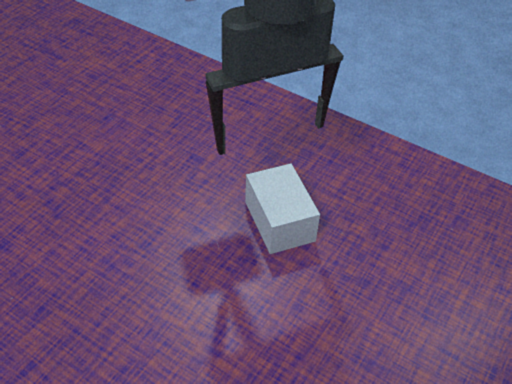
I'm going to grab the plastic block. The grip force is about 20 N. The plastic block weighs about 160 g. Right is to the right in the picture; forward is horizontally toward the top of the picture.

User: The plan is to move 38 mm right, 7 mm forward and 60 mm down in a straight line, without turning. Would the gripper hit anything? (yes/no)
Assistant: no
